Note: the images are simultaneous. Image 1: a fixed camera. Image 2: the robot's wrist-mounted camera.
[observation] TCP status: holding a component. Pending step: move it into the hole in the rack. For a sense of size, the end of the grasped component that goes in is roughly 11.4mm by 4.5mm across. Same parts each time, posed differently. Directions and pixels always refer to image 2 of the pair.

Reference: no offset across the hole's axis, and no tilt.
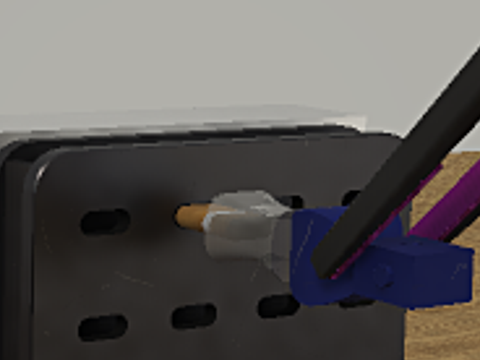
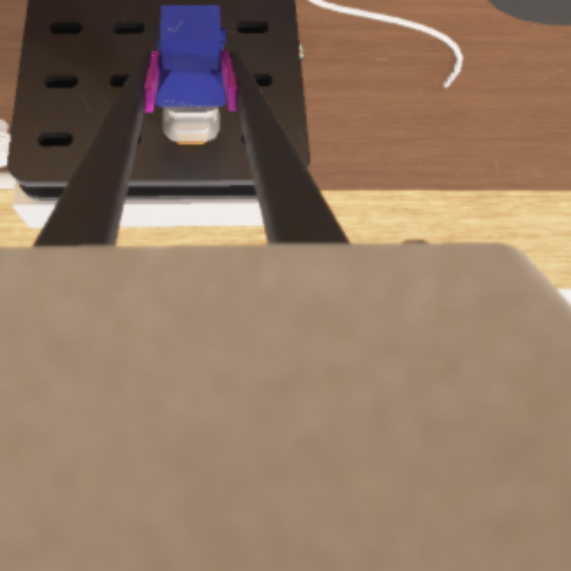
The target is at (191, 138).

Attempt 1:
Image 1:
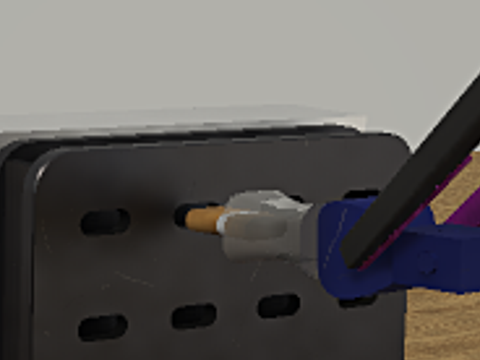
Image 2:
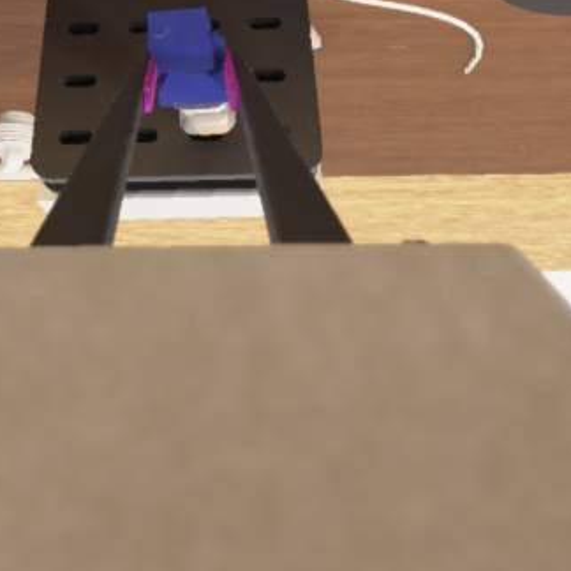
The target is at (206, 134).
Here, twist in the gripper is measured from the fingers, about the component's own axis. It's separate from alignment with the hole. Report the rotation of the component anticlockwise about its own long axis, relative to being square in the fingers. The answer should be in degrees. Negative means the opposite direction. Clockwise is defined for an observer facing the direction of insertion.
0
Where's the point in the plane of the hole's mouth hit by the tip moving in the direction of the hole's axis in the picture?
(213, 134)
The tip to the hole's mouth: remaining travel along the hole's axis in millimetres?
6 mm

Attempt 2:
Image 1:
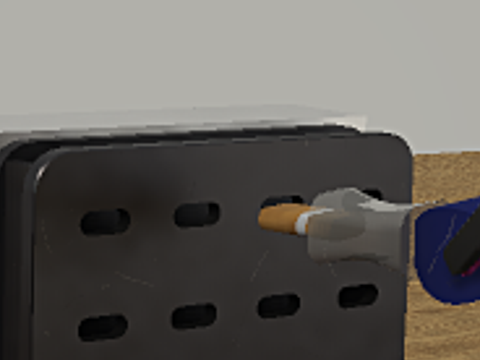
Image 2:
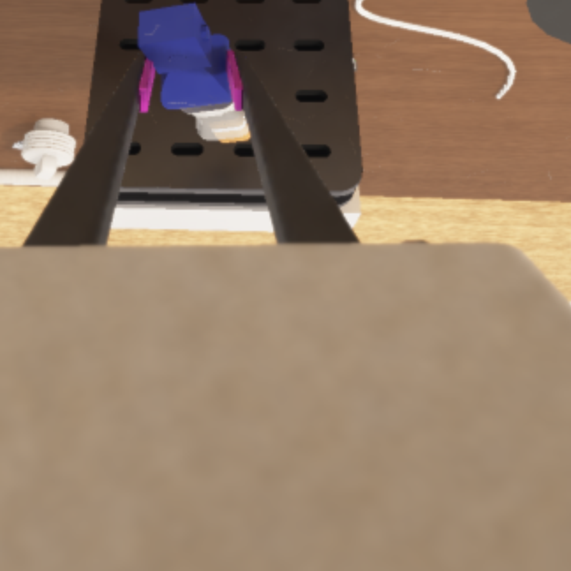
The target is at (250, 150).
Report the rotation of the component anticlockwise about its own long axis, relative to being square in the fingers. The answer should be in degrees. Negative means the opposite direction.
0
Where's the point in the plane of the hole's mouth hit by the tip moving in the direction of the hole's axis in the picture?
(234, 156)
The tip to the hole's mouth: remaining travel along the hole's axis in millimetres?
19 mm

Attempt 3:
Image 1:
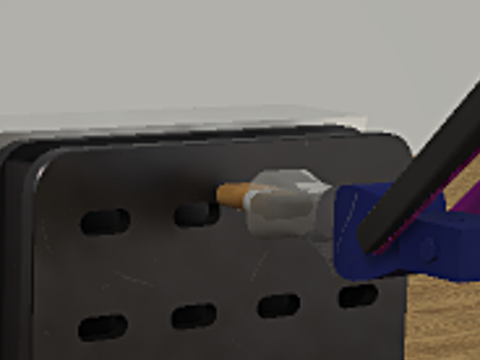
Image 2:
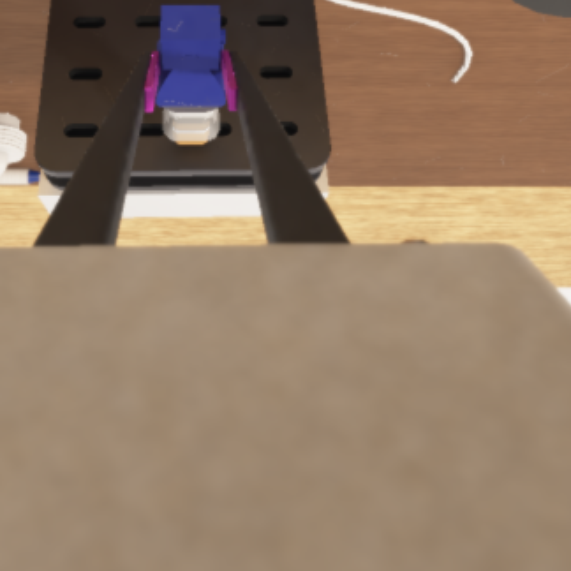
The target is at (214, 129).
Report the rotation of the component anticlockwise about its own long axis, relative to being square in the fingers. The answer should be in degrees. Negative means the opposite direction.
0
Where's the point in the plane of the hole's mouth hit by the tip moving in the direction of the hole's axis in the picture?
(191, 141)
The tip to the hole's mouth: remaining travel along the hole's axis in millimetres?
3 mm

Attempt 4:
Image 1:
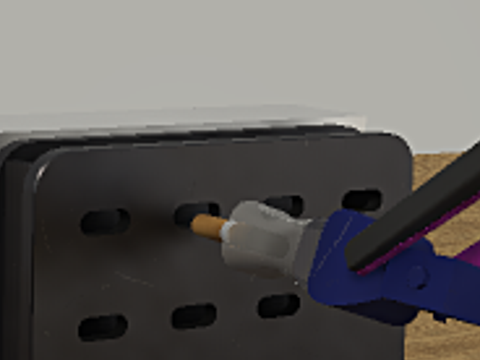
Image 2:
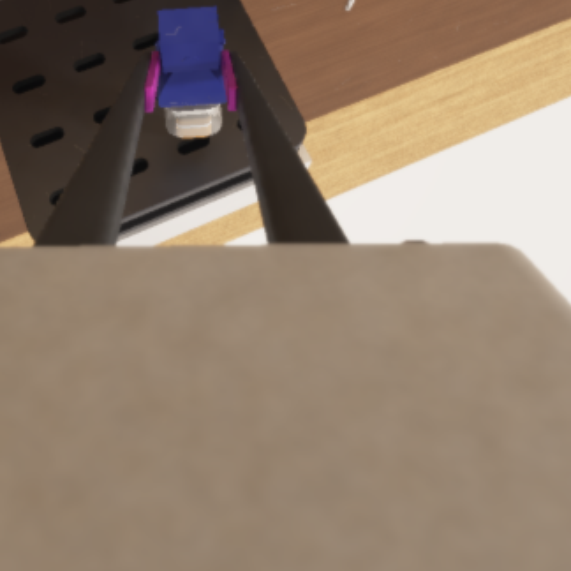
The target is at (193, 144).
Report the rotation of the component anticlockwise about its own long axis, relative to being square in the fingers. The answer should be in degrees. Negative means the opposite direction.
3
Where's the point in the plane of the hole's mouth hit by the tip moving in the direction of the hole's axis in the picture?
(193, 138)
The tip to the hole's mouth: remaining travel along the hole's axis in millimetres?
7 mm
